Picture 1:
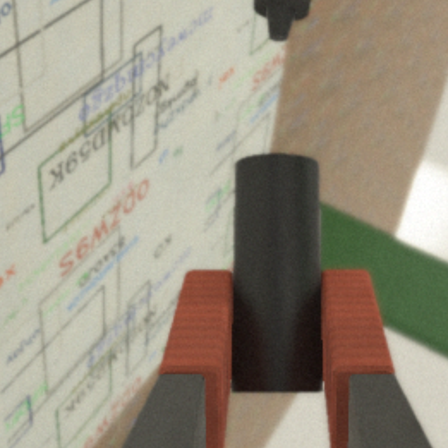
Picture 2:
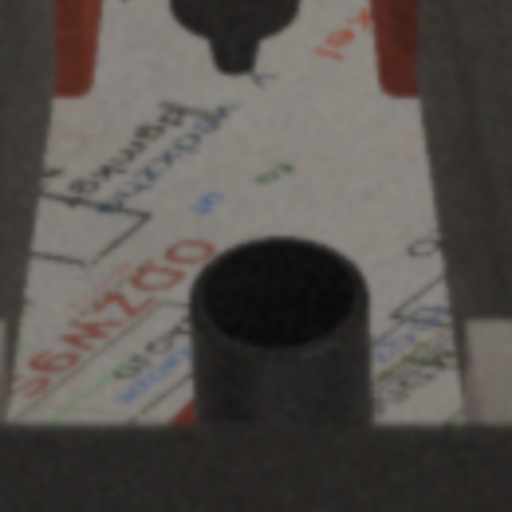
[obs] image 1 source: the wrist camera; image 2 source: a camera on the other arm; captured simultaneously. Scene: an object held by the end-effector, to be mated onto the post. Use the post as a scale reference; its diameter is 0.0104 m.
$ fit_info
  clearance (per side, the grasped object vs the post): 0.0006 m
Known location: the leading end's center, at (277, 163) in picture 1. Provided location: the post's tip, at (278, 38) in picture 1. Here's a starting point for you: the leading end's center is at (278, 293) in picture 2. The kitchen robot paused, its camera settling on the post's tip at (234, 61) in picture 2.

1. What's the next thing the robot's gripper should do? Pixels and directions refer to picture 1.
Tilt the object's tail end 6° left, pivoting on its leading end. Move the object 2 mm left and 3 mm closer to the camera. Then push it straight on.
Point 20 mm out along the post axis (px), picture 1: (265, 156)
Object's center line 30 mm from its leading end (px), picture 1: (277, 356)
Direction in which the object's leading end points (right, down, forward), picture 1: [0.00, -0.96, 0.28]
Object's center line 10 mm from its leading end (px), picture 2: (283, 409)
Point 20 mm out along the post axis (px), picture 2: (233, 287)
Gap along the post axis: 20 mm
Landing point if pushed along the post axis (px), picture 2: (281, 65)
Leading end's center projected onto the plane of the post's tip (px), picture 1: (289, 46)
